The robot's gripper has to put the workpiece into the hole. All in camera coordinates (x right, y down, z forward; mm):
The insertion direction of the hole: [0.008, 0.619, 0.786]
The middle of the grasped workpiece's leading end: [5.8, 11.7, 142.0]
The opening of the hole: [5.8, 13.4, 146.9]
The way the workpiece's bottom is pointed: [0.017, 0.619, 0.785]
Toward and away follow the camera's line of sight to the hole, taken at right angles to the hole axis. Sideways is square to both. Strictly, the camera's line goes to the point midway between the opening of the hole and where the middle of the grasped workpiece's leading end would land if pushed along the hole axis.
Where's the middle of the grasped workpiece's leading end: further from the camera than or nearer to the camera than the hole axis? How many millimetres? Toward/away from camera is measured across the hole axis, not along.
1.7 mm nearer

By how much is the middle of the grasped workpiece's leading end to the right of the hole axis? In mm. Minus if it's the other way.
0.1

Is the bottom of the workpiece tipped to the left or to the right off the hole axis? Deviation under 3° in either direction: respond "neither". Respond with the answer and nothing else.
neither

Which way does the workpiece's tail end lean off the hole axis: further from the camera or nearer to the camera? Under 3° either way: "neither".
neither
